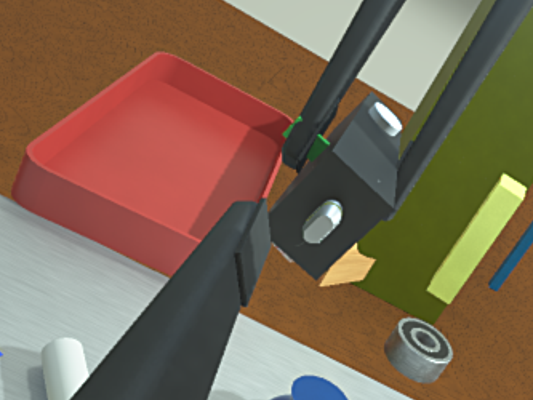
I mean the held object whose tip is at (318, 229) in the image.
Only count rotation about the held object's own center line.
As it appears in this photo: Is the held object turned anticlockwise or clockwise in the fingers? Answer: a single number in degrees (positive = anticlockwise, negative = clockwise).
-16.5

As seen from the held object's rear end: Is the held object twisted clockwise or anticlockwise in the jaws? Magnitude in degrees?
anticlockwise, 16.5 deg

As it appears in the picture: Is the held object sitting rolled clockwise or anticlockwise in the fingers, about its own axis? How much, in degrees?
clockwise, 16.5 deg
